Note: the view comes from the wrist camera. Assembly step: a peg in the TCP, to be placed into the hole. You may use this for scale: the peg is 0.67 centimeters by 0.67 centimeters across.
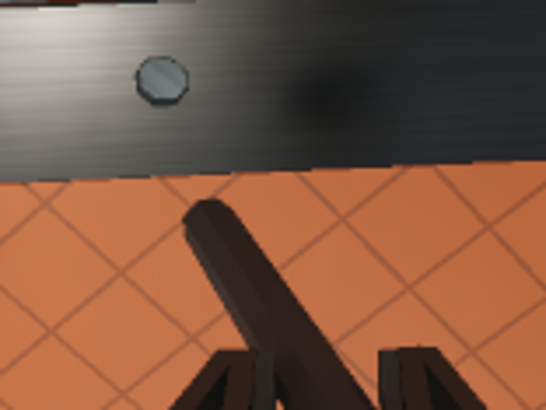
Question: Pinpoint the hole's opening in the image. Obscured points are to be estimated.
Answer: (161, 81)
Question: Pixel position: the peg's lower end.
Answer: (208, 223)
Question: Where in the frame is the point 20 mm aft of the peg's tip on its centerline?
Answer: (251, 289)
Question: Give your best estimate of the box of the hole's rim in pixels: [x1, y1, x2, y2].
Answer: [137, 59, 185, 104]
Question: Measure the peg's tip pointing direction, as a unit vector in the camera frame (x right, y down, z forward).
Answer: [-0.35, -0.34, 0.88]
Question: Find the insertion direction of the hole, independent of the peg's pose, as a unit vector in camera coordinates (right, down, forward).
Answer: [-0.01, -0.40, 0.92]
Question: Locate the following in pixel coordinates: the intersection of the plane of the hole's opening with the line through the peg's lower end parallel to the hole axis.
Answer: (227, 136)
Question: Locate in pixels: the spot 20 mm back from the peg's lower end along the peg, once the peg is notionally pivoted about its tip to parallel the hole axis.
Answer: (191, 301)
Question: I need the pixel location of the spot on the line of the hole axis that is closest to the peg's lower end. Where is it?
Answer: (128, 159)
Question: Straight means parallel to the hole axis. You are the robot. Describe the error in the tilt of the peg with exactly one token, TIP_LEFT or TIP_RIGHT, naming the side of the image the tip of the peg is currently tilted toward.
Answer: TIP_LEFT
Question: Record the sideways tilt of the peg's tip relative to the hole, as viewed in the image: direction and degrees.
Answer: Left, 18°
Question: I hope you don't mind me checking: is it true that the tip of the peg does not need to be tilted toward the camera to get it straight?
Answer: No
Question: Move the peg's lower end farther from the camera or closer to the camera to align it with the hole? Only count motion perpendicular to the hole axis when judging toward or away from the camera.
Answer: closer
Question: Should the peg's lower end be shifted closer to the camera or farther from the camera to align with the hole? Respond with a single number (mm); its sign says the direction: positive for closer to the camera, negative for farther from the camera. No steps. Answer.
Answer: +5.3
